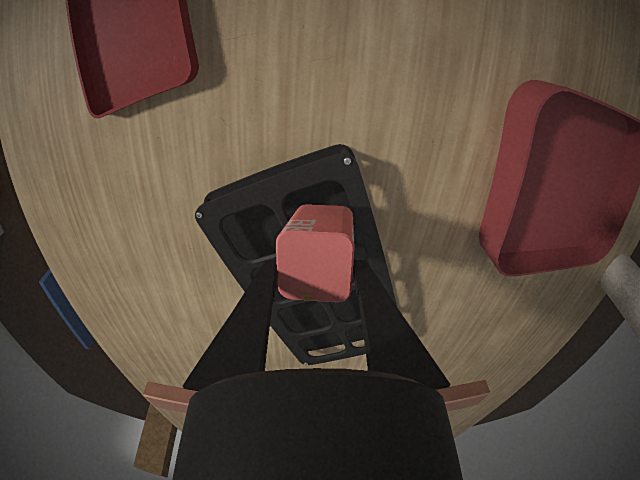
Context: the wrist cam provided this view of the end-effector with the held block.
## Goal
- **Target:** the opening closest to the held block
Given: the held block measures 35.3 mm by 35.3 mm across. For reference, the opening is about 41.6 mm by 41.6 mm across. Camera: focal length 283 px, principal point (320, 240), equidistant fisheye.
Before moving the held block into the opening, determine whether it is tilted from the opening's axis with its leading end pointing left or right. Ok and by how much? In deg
Right, 6°
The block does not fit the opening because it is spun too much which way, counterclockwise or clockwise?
clockwise
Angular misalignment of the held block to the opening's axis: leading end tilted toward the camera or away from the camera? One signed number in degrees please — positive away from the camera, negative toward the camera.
16
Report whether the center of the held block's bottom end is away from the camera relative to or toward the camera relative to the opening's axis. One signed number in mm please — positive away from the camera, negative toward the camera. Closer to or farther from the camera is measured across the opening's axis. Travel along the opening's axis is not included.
5
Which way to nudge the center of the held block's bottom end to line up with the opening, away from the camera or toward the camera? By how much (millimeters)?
Toward, 5 mm
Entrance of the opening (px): (320, 214)
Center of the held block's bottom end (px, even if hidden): (324, 232)
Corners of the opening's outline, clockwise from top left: (279, 198), (340, 178), (358, 230), (302, 246)
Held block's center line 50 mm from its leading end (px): (315, 264)
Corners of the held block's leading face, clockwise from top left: (297, 205), (351, 207), (349, 257), (298, 254)
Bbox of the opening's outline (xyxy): [279, 178, 358, 246]
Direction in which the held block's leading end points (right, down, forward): [0.10, -0.33, 0.94]
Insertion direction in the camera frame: [-0.02, -0.58, 0.81]
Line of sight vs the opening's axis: 30°
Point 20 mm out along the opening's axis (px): (320, 231)
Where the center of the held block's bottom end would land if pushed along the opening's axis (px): (323, 220)
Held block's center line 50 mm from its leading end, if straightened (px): (326, 288)
